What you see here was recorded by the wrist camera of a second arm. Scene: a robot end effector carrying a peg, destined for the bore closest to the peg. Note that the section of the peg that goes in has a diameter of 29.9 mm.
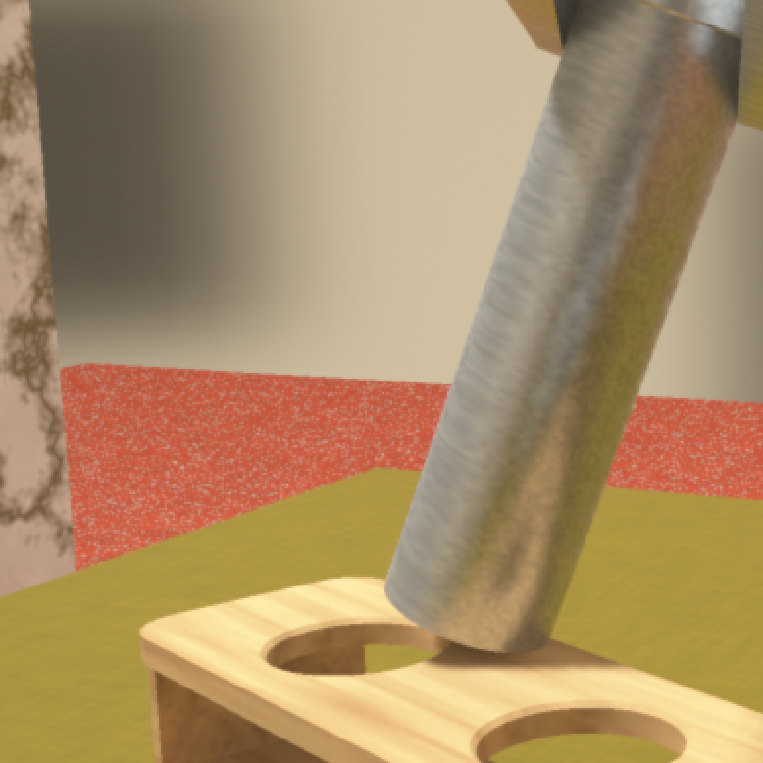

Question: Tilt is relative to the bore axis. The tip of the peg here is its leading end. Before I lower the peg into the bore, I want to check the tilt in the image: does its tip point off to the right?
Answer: No

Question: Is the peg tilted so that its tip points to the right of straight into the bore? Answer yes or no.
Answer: no

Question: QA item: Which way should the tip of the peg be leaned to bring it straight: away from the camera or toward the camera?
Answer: The tip should be leaned 7° toward the camera.

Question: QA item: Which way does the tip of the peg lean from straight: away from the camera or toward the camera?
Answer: The tip leans 7° away from the camera.
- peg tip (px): x=468, y=610
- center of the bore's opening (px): x=356, y=644
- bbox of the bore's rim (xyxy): [266, 618, 445, 673]
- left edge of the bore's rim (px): x=265, y=650
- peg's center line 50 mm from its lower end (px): x=561, y=342
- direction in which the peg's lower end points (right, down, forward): [-0.34, 0.92, 0.22]
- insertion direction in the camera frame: [0.02, 0.99, 0.17]
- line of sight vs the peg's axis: 68 deg
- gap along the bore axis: 0.0055 m
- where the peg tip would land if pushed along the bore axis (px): x=469, y=641
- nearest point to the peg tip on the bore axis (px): x=354, y=613
